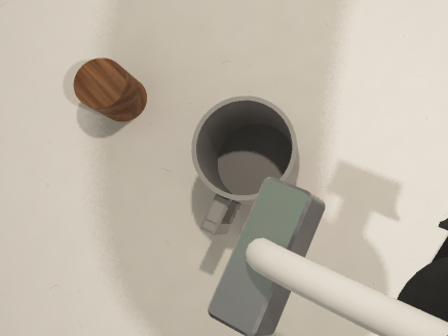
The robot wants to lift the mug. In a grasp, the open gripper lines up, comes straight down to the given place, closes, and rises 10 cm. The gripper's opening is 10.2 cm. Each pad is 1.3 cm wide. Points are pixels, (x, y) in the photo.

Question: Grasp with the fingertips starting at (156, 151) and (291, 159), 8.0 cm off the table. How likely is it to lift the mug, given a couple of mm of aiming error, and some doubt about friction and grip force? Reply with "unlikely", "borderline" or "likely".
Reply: unlikely
